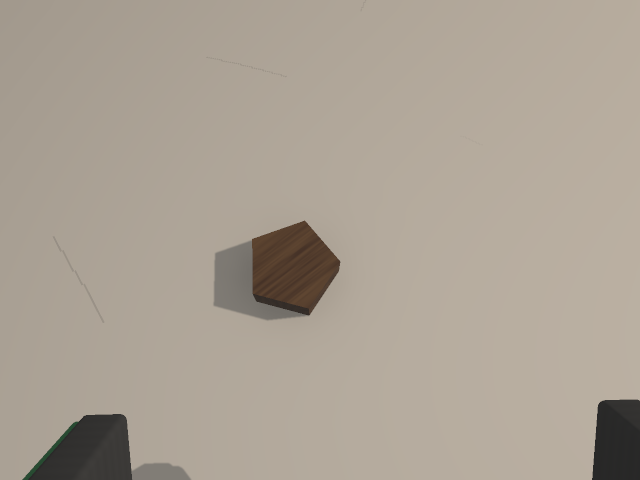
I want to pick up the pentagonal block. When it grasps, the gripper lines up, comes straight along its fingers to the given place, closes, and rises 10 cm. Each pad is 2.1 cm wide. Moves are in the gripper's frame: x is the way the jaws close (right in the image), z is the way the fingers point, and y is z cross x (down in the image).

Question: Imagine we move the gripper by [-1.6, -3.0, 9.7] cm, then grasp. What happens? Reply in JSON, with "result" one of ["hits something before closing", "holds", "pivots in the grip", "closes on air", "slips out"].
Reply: {"result": "holds"}

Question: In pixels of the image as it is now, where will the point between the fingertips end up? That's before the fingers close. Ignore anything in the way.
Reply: [296, 243]
